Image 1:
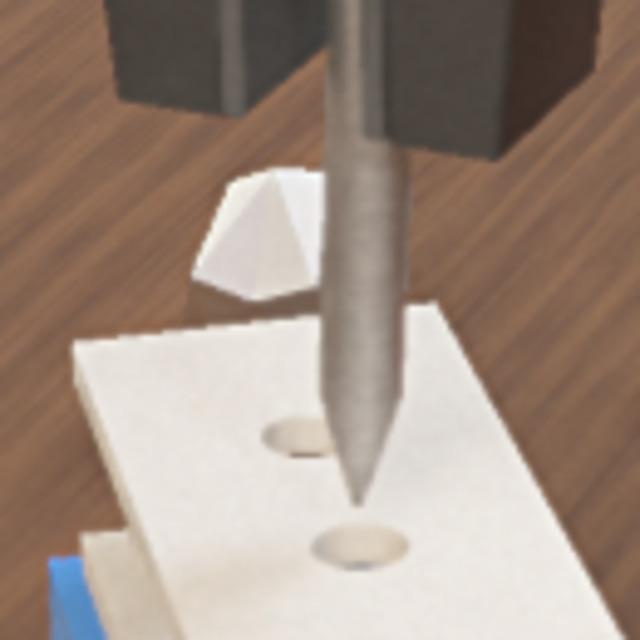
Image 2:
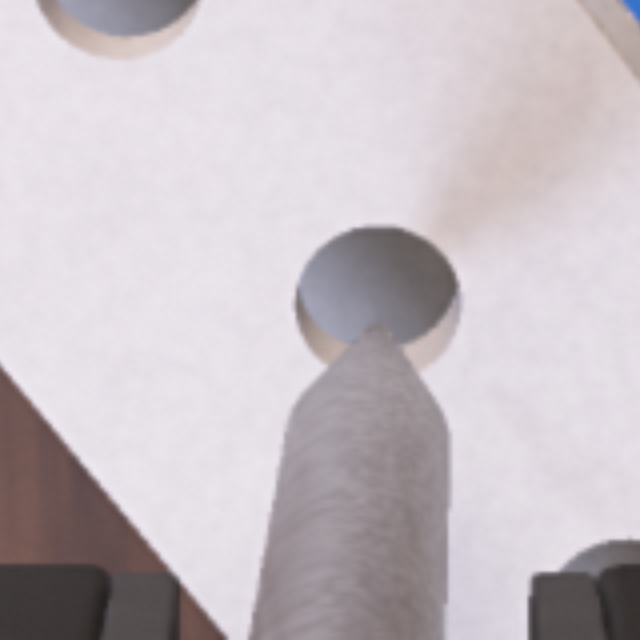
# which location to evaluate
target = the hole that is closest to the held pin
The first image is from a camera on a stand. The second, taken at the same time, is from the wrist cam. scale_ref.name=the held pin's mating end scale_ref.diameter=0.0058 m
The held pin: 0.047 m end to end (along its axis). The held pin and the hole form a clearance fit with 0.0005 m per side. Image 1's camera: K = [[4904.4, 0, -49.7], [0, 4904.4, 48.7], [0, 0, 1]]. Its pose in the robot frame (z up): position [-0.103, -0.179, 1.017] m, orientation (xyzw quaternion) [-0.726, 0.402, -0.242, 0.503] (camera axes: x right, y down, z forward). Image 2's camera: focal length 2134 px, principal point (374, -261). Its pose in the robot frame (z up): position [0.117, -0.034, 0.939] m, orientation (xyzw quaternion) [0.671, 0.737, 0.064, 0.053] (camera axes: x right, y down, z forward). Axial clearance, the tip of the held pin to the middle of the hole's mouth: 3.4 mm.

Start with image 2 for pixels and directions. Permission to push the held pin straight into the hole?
Not yet. Swing the held pin's rear end 3° right, pivoting on its tip. Then guide it straight in.
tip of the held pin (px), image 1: (357, 504)
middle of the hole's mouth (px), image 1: (360, 546)
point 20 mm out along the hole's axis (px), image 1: (353, 280)
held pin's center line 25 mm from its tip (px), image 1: (367, 170)
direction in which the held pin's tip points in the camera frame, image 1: [0.01, 0.92, 0.40]
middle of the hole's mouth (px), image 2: (378, 304)
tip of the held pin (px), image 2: (378, 332)
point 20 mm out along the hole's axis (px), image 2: (383, 577)
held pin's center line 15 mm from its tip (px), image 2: (357, 539)
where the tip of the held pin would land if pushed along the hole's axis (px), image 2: (377, 295)
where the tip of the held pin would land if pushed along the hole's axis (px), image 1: (358, 549)
